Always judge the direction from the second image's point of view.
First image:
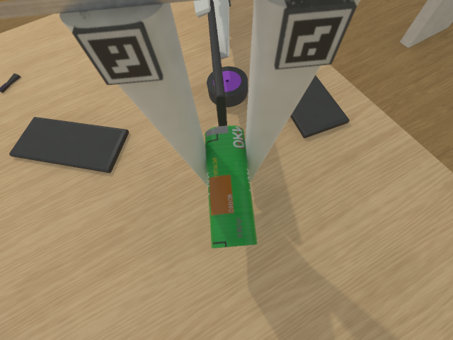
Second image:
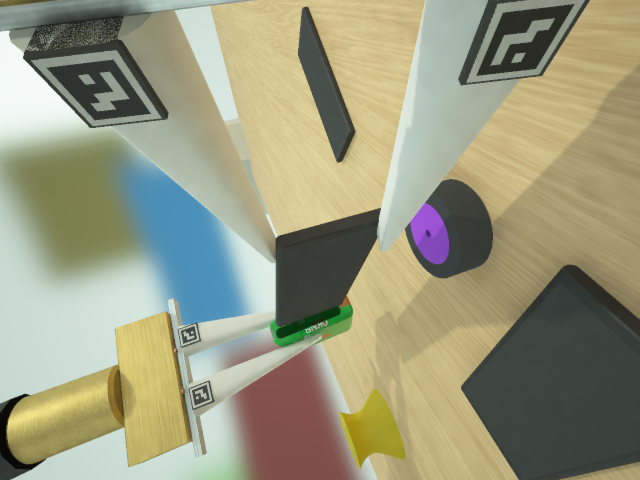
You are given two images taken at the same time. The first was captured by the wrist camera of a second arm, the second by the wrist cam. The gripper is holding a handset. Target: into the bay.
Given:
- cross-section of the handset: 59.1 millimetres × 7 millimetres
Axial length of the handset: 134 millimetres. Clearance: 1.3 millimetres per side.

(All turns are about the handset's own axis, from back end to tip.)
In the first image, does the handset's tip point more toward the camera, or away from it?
toward

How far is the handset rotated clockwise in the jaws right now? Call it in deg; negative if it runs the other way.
-17

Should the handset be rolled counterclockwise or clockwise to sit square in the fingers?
clockwise
